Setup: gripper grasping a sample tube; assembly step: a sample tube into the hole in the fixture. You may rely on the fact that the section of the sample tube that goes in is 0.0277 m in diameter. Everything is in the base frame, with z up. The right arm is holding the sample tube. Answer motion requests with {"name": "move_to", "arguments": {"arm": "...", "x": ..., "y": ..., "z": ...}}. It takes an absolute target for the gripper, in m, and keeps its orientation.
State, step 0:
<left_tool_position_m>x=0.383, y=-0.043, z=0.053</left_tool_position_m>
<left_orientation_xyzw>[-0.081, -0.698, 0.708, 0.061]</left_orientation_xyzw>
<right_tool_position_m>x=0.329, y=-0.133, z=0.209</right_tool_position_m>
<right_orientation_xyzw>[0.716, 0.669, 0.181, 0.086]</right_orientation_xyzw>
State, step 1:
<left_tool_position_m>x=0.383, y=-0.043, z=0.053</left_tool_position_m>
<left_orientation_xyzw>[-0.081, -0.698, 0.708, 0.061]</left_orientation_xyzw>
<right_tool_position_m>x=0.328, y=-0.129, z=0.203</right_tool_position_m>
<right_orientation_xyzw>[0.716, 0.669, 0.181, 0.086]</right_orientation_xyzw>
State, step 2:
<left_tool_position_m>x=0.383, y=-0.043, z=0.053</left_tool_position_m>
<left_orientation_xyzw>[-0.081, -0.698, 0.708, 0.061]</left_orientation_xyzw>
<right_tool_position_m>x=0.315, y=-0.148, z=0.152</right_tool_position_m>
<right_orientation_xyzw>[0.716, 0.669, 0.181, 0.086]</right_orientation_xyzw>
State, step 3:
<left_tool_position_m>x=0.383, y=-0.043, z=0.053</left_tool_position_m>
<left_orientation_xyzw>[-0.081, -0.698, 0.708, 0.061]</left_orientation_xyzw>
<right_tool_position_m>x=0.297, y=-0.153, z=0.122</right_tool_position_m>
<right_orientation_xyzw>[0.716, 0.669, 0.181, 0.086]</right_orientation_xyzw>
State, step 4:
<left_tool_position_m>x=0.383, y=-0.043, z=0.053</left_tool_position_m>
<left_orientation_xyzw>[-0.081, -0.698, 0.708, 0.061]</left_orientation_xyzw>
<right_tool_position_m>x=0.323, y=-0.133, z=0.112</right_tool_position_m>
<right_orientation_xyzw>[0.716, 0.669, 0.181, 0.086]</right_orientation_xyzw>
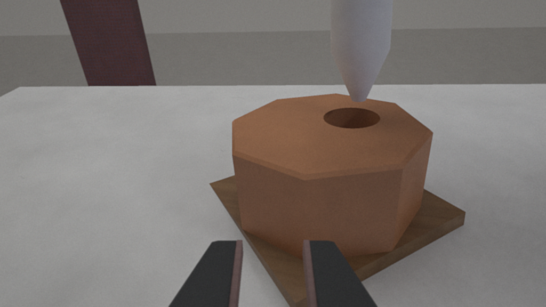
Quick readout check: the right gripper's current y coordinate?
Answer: -0.133 m
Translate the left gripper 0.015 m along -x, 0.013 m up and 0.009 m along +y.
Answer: {"name": "move_to", "arguments": {"arm": "left", "x": 0.368, "y": -0.034, "z": 0.066}}
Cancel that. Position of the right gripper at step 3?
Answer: x=0.297, y=-0.153, z=0.122
